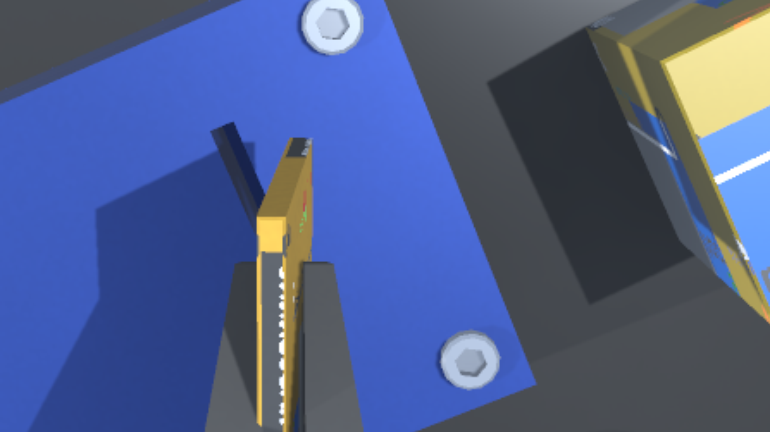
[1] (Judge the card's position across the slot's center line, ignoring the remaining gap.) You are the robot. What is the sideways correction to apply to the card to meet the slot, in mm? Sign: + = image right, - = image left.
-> -3.3 mm
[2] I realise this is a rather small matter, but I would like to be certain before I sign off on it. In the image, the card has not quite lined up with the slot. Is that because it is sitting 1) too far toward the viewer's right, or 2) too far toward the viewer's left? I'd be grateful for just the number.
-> 1
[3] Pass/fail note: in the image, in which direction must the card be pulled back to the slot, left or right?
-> Left
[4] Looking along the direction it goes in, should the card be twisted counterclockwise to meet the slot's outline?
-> Yes.
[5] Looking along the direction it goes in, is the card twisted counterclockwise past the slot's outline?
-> No.
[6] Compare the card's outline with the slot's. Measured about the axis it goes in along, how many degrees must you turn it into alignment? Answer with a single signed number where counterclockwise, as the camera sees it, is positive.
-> +23 degrees
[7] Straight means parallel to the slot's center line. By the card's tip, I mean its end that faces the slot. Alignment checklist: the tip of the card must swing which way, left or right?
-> left
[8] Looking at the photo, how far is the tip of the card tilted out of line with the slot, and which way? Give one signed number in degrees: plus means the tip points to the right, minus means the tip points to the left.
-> 4°
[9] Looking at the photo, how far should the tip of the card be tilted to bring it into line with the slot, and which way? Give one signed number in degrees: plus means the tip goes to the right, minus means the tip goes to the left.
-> -4°
